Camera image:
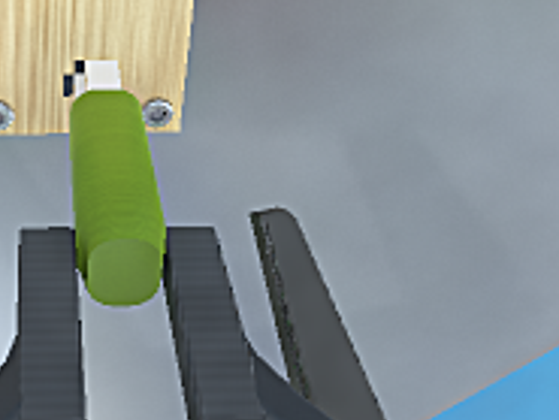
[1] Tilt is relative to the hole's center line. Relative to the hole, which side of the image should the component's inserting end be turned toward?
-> Left
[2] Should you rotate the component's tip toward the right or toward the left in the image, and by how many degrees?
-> Toward the left, 2°
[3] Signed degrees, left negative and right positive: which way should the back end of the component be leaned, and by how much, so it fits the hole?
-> +2°
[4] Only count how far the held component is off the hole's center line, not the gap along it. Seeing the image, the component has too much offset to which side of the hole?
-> The right
